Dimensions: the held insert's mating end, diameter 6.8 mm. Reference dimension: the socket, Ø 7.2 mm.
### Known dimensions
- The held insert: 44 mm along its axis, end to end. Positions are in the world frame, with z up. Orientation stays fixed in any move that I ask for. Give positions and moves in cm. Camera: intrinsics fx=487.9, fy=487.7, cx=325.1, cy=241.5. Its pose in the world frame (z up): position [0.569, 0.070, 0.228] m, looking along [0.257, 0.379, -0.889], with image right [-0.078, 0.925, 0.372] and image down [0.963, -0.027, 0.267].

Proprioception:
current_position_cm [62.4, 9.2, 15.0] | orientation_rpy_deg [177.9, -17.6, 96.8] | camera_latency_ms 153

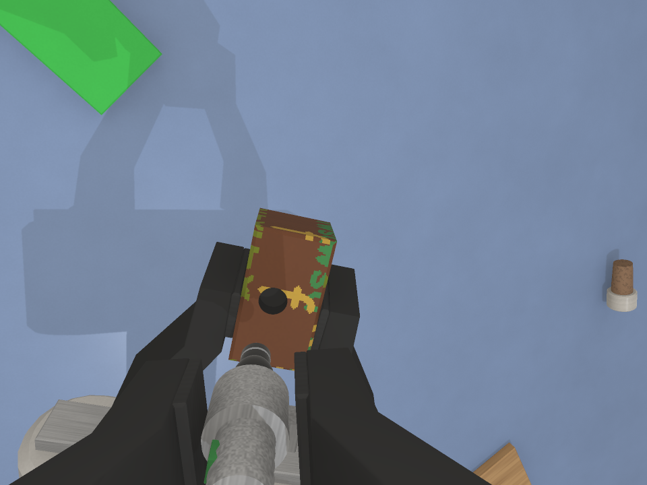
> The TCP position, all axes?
[62.4, 9.2, 15.0]
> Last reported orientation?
[177.9, -17.6, 96.8]
